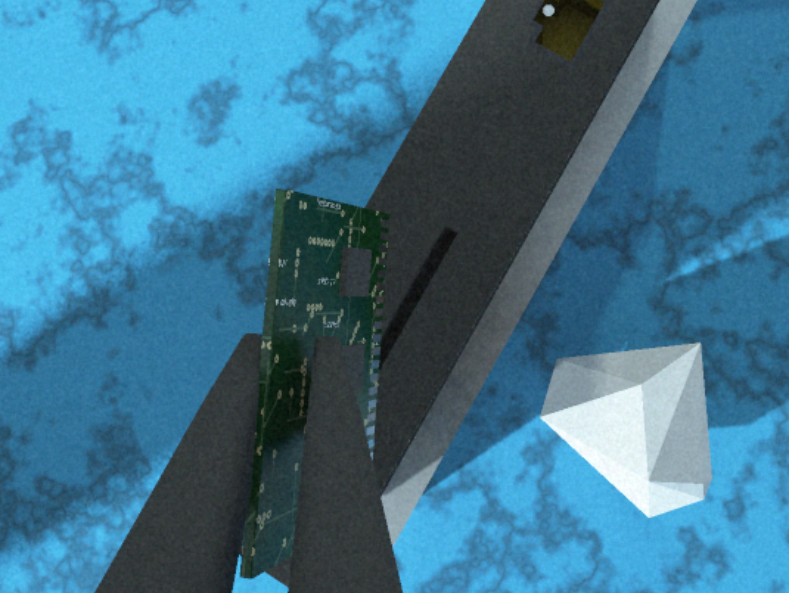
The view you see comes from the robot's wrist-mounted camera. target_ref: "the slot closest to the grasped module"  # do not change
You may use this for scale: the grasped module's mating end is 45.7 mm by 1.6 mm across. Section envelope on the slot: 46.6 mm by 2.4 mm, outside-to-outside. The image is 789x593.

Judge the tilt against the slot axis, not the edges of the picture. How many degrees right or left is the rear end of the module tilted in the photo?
12° left.
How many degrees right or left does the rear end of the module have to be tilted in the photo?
12° right.
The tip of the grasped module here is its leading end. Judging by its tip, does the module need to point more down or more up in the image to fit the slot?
up
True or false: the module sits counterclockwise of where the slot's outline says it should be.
True.
